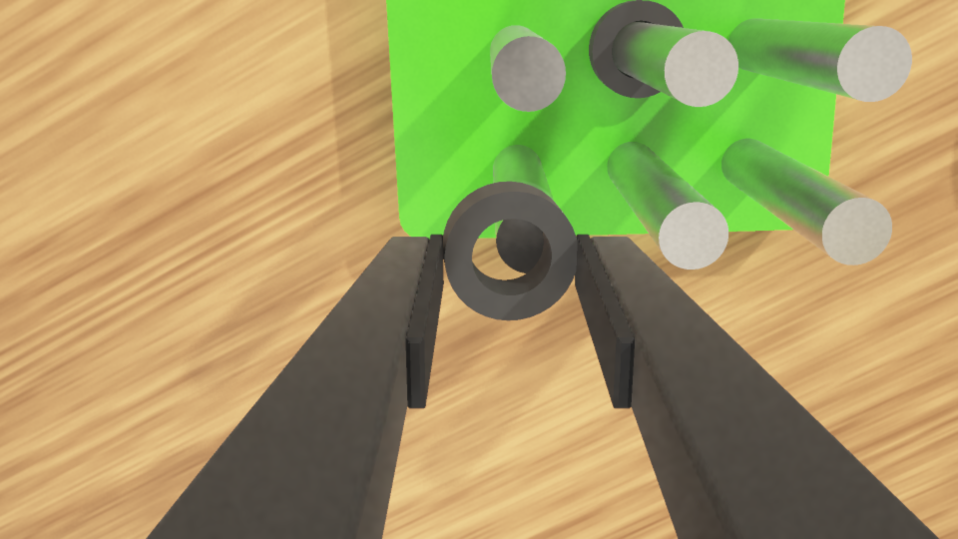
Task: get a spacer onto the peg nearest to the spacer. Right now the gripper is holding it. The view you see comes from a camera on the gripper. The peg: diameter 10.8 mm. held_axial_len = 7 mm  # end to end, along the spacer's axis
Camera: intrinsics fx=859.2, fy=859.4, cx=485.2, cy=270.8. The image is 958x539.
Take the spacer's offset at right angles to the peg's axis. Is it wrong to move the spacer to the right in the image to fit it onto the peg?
No

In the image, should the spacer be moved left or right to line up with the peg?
Right

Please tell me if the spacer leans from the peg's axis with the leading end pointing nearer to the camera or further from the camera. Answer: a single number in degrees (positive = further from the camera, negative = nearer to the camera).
-1.3

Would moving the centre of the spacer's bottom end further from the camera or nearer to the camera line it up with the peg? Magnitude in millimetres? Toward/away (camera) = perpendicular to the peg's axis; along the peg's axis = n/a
0.9 mm further

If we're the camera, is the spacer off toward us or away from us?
toward us

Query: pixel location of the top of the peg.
(530, 240)

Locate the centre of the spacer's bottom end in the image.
(506, 243)

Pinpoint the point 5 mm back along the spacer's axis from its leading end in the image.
(510, 253)

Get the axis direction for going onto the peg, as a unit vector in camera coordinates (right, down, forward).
[0.00, -0.30, 0.95]

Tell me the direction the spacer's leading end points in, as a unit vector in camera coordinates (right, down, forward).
[-0.10, -0.31, 0.95]

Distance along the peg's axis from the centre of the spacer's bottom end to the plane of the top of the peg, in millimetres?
3.0 mm

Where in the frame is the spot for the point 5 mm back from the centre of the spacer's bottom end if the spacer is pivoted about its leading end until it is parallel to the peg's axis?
(506, 253)

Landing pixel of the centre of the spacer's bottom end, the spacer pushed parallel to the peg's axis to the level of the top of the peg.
(505, 238)

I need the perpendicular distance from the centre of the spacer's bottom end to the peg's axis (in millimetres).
3.9
